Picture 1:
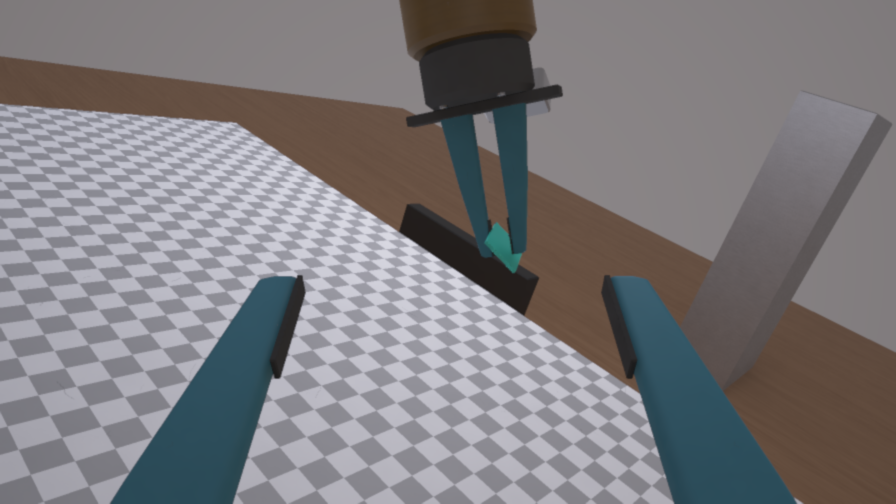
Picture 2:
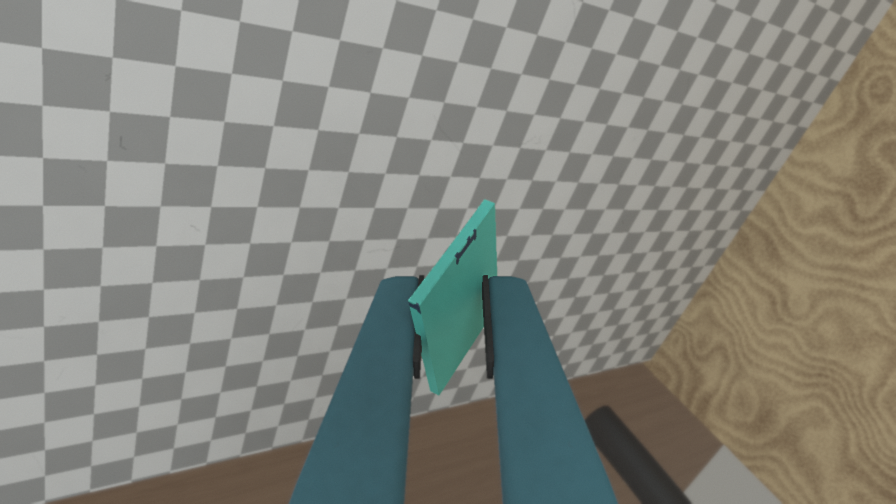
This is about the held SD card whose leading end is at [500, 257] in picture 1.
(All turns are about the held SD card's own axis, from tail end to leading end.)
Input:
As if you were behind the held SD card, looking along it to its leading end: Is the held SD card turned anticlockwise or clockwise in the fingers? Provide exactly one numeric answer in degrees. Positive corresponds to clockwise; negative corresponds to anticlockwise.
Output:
31.1
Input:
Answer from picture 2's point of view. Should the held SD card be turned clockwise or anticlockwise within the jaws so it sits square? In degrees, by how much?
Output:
anticlockwise, 31.1 degrees
